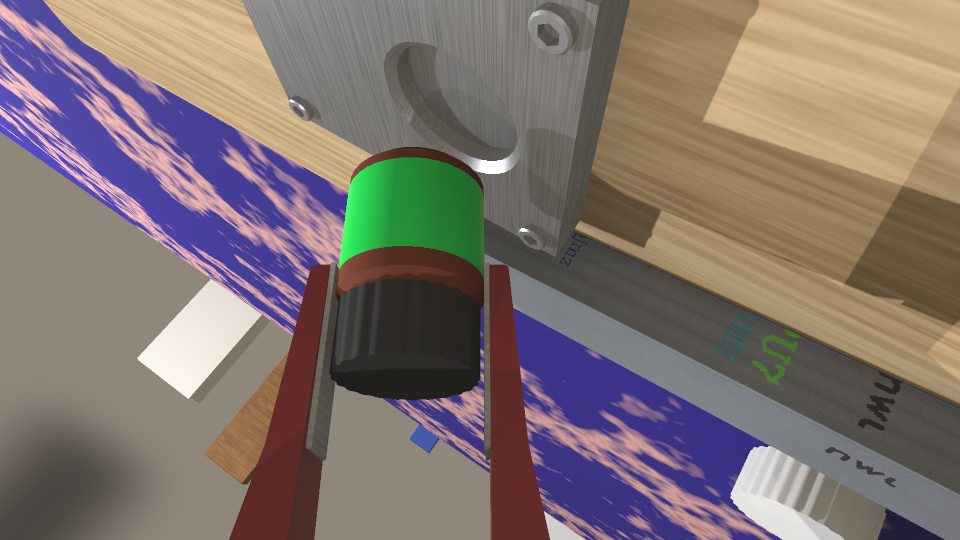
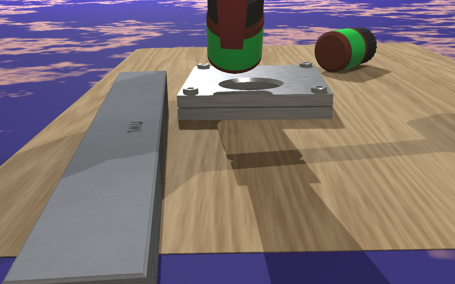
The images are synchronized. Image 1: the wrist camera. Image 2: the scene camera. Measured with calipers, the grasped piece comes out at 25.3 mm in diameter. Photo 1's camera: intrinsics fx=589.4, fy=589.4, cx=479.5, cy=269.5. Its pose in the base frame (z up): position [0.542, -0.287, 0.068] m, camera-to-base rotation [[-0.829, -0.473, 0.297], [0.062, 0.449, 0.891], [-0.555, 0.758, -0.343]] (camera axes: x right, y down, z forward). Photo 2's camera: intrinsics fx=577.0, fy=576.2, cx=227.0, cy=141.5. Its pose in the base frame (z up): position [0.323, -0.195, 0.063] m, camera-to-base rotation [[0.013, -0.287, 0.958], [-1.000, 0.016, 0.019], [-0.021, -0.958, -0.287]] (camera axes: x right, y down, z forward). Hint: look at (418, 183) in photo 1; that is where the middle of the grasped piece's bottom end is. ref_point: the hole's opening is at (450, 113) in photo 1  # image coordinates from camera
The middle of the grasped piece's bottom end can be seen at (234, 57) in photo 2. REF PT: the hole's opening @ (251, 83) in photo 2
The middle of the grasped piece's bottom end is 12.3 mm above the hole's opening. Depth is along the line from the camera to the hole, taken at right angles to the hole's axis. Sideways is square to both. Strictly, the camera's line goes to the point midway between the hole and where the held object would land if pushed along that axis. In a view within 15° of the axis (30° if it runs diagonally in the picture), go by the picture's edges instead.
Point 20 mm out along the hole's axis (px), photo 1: (385, 189)
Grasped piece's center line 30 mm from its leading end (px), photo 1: (409, 327)
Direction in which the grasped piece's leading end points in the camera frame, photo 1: [0.00, -0.88, 0.48]
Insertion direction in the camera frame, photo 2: [0.02, 0.96, 0.29]
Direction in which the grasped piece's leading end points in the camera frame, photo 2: [-0.01, 0.63, 0.77]
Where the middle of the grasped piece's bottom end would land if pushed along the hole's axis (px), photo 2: (234, 83)
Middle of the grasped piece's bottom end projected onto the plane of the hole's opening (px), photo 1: (454, 139)

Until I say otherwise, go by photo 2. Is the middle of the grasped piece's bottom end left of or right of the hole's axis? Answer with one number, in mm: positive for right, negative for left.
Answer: -7.6

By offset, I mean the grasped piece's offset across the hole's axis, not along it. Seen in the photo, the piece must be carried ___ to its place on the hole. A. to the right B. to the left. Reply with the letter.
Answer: A

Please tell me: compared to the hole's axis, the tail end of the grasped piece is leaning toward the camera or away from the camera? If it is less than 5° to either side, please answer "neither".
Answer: Toward

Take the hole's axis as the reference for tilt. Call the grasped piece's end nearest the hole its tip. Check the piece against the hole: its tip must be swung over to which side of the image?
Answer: Right

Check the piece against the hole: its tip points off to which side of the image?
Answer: Left
